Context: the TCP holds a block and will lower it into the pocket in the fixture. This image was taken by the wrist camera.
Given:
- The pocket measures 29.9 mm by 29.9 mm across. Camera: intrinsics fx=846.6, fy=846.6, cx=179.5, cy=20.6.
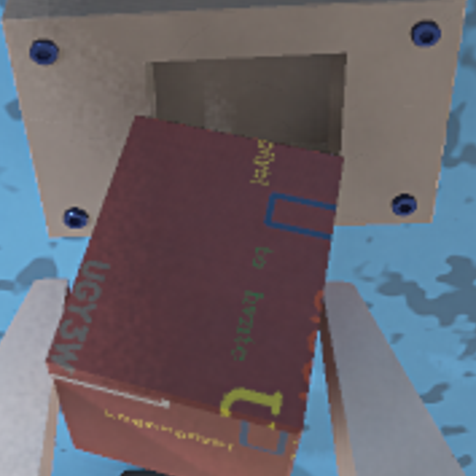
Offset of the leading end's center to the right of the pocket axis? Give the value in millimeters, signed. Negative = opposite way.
-2.5

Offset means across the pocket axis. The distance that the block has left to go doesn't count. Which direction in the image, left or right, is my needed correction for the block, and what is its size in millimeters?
Right, 2.5 mm

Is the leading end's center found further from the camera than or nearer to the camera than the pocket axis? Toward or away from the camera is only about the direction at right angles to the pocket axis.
Further

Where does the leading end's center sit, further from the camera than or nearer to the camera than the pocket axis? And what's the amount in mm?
2.4 mm further

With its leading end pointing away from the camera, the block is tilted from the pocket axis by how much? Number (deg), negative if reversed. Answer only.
-11

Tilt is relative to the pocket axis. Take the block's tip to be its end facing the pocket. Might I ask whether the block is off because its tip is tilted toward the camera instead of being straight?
Yes

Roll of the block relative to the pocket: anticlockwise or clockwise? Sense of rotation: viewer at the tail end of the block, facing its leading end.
Clockwise

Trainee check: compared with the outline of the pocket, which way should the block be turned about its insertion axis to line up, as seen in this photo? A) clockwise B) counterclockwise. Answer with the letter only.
B

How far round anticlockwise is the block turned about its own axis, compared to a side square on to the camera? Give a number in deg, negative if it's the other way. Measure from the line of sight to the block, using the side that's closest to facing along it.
6
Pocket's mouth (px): (246, 133)
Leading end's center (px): (234, 190)
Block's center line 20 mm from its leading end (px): (203, 315)
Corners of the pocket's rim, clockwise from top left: (144, 62), (347, 52), (337, 196), (159, 203)
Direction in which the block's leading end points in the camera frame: [0.25, -0.71, 0.66]
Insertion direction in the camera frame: [0.00, -0.57, 0.82]

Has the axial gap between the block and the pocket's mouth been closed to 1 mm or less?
No
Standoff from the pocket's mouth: 9.7 mm
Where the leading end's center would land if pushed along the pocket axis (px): (231, 145)
